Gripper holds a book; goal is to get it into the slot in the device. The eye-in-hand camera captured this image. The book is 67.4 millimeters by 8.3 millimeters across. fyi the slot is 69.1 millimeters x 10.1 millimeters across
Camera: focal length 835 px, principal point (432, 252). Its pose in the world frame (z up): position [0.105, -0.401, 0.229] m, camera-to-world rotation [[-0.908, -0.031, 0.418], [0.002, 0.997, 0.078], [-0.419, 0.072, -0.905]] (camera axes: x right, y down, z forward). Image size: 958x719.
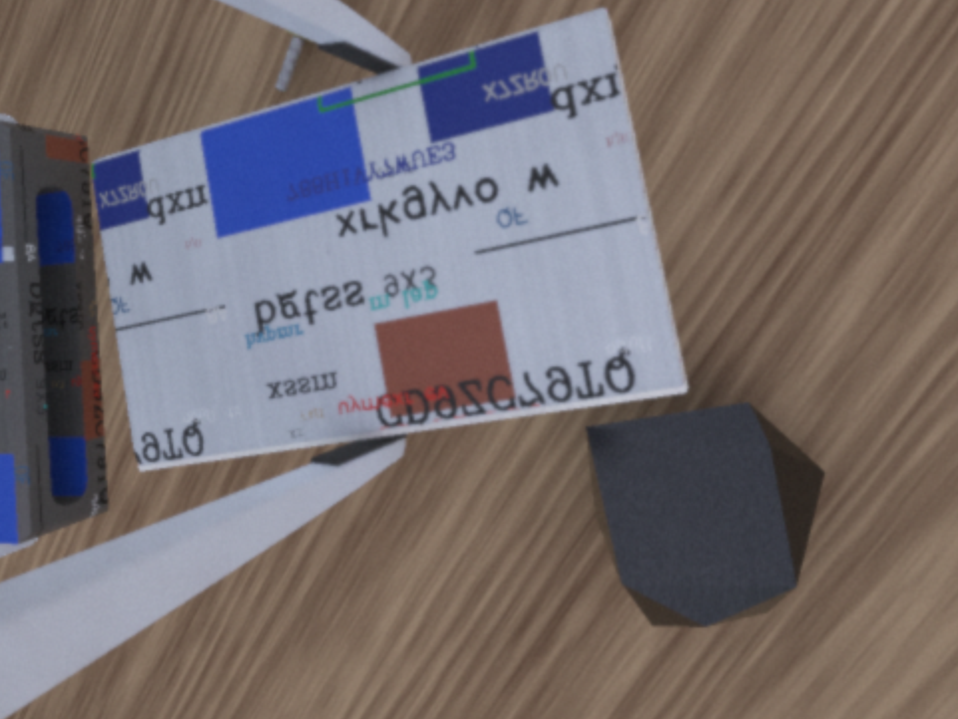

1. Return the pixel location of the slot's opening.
(61, 343)
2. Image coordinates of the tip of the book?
(125, 311)
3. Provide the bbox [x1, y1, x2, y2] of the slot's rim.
[36, 188, 86, 505]
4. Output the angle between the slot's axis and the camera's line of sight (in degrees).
44°
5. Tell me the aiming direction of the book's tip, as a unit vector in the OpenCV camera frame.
[-0.92, 0.20, 0.32]
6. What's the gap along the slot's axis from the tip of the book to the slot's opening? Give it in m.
0.0146 m
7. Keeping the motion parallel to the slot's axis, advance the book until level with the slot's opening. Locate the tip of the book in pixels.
(73, 315)
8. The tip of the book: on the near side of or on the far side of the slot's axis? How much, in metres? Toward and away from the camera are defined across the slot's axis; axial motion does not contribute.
Far side, 0.0036 m
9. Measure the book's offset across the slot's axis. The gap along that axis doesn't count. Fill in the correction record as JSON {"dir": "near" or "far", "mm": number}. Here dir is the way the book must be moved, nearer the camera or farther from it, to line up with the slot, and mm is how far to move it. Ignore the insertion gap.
{"dir": "near", "mm": 3.6}
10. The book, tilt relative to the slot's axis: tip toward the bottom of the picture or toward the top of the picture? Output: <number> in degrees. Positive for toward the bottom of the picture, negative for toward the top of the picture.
7
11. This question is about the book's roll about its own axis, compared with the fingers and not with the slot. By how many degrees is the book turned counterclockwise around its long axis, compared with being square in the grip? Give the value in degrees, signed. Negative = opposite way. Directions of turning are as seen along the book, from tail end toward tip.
-1
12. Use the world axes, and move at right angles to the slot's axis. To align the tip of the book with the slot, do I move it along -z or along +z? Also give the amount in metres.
+z, 0.0042 m
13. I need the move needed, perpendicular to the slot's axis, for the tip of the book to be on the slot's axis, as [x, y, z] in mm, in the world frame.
[-0.9, 5.6, 4.2]
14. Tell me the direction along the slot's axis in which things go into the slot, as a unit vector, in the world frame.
[0.99, 0.11, 0.05]
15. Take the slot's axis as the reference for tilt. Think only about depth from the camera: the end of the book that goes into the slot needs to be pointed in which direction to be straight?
Away from the camera
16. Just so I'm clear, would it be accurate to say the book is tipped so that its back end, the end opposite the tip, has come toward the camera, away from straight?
No
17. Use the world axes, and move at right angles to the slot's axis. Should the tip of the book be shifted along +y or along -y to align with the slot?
+y
